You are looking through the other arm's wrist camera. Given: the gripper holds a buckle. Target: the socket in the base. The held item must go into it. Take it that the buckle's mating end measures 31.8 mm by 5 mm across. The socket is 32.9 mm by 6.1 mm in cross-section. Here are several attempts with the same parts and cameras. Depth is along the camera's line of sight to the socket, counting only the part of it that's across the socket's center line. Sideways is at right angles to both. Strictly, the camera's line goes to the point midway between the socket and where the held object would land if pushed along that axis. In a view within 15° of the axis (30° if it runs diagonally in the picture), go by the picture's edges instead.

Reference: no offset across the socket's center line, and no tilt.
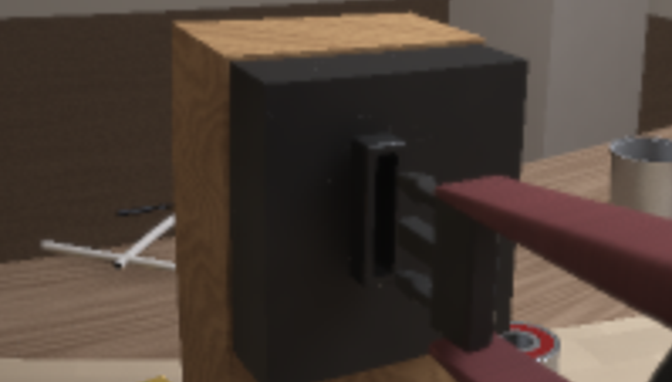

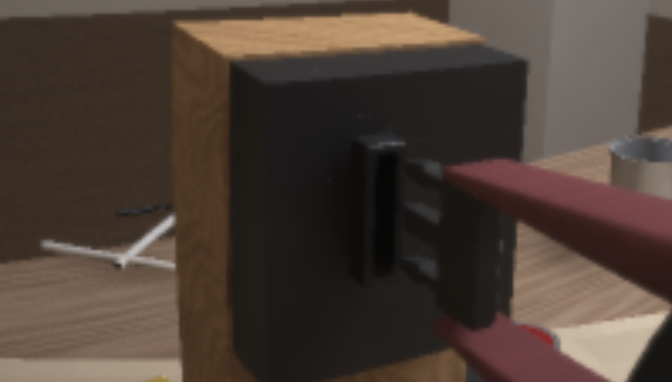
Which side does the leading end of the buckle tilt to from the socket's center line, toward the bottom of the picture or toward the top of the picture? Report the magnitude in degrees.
down, 2°

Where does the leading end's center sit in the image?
(411, 215)

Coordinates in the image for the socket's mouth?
(385, 216)

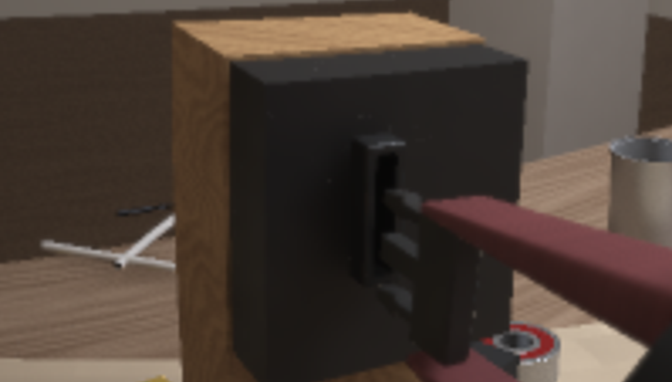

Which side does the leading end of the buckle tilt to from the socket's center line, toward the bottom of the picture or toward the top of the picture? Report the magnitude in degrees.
0°

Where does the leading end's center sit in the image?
(388, 244)

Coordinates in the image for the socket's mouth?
(385, 216)

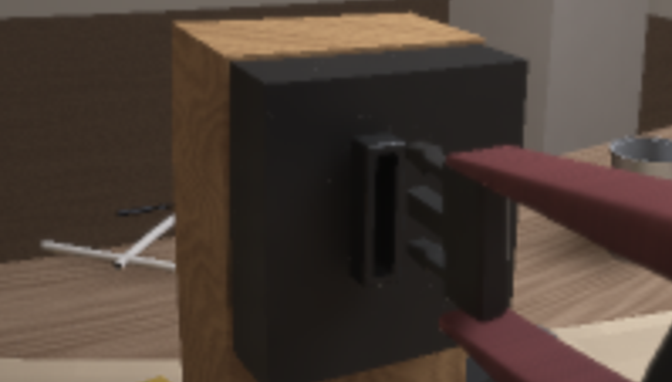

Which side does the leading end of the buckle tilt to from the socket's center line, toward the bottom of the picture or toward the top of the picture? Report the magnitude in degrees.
up, 2°

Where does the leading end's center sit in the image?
(414, 199)

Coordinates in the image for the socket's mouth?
(385, 216)
